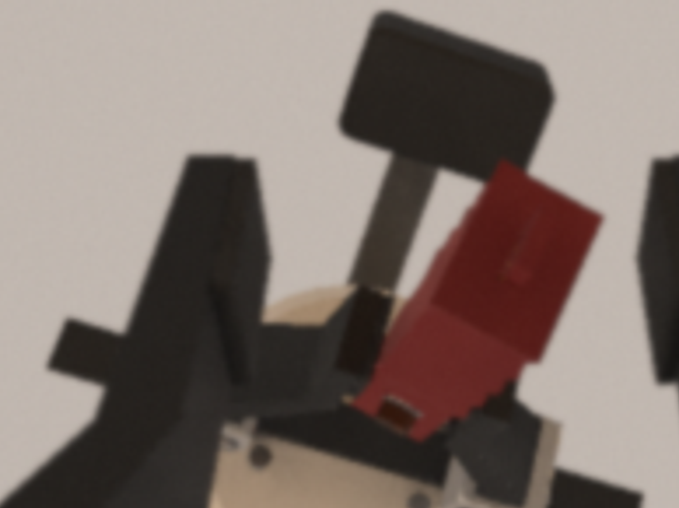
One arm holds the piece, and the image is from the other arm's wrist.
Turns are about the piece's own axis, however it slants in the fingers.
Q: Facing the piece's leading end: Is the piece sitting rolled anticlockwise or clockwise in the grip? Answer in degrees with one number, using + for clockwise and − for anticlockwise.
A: 11
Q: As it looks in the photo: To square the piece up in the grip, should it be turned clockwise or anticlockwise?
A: anticlockwise
